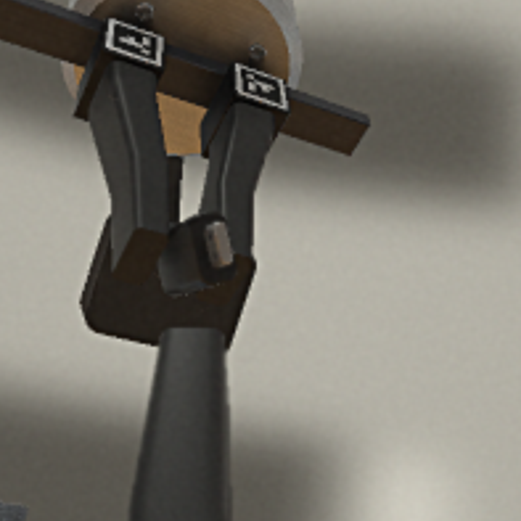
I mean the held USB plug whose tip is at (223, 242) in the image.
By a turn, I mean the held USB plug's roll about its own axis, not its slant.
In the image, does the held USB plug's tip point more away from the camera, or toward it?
toward

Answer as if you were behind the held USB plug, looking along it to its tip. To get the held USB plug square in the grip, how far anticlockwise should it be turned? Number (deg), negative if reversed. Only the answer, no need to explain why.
26.9
